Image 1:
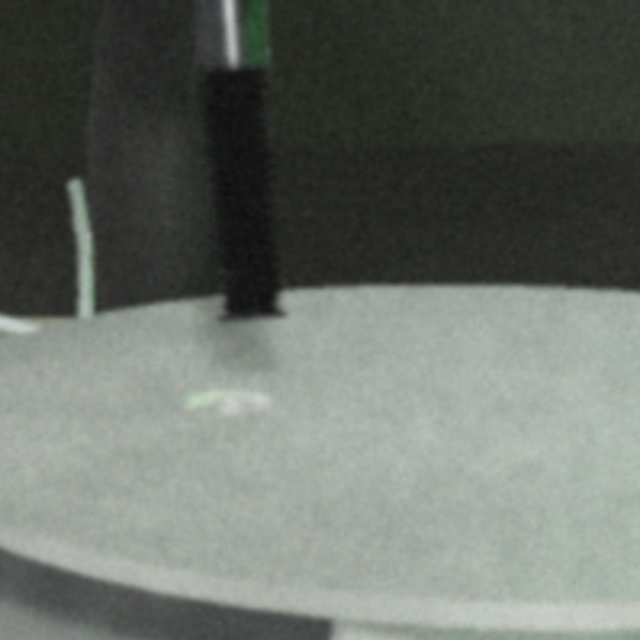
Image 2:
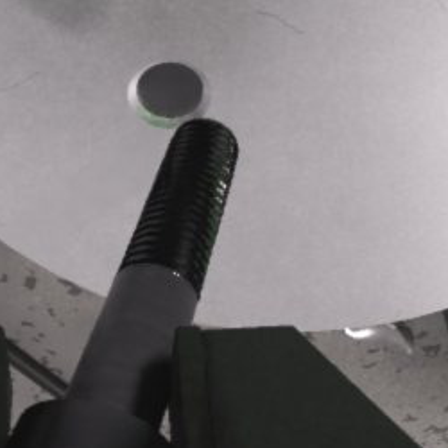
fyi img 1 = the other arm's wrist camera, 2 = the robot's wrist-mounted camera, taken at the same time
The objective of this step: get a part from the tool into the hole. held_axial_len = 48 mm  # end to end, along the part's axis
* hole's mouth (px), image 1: (230, 402)
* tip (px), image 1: (253, 320)
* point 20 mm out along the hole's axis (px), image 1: (228, 209)
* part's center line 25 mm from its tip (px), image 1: (232, 66)
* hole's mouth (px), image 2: (169, 95)
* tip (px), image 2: (205, 145)
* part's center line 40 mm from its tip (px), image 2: (105, 430)
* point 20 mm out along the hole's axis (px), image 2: (166, 204)
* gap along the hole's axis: 9.5 mm
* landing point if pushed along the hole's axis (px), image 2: (203, 98)
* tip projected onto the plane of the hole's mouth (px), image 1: (253, 410)

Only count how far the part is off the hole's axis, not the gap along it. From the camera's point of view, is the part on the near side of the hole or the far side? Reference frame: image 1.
The near side.

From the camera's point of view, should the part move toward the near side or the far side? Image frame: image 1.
Toward the far side.

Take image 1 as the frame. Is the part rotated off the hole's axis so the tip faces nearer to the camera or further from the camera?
nearer

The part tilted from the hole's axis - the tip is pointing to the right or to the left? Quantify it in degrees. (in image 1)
right, 4 degrees

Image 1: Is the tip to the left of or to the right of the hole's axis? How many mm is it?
right, 2.5 mm

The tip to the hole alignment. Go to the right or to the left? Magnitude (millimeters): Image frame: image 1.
left, 2.5 mm
